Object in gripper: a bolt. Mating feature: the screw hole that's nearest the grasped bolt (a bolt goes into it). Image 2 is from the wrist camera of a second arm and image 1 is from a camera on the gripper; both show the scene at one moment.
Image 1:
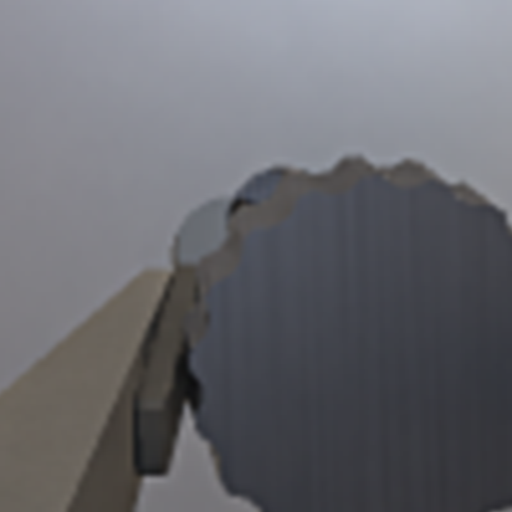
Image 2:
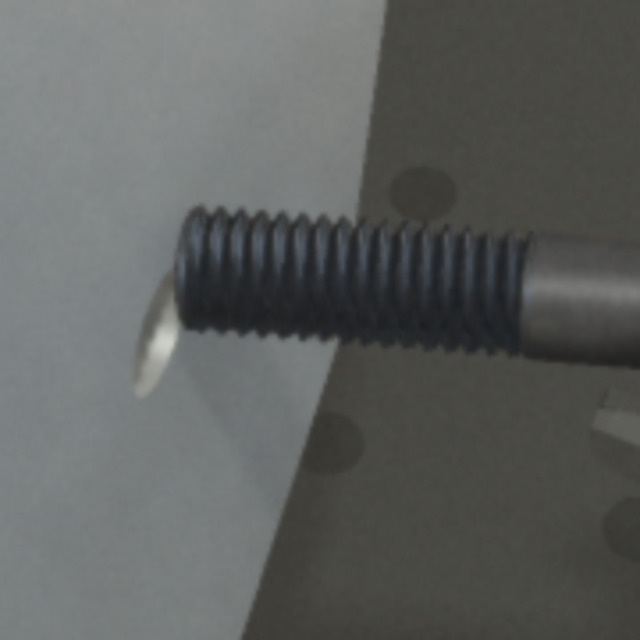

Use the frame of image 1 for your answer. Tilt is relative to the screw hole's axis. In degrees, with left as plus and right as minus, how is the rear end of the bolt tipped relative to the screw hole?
-8°
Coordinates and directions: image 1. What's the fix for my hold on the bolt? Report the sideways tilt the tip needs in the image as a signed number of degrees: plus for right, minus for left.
8°
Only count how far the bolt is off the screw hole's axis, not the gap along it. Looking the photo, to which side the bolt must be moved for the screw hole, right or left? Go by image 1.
Left
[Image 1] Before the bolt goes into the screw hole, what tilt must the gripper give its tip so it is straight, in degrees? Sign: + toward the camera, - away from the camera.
+8°
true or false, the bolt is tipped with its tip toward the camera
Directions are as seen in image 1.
false
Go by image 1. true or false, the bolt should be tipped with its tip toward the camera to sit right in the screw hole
true
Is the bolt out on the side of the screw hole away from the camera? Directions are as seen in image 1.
No
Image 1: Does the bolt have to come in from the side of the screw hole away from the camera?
No
